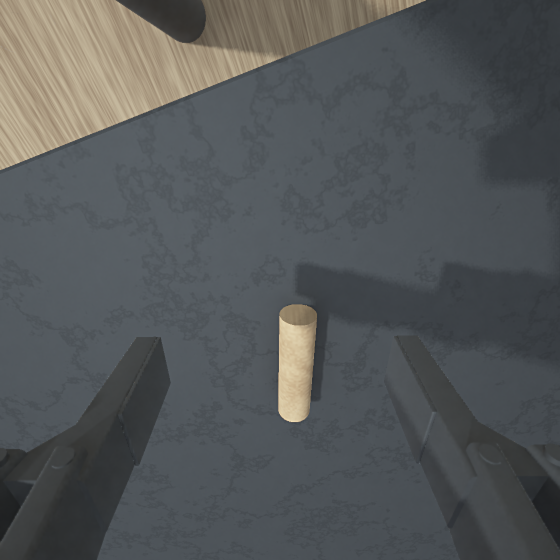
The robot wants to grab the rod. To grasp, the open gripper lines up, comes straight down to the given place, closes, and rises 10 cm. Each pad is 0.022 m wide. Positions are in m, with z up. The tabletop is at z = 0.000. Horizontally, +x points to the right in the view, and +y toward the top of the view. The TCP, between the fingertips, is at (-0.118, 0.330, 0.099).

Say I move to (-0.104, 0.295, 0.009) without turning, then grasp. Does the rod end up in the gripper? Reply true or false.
true
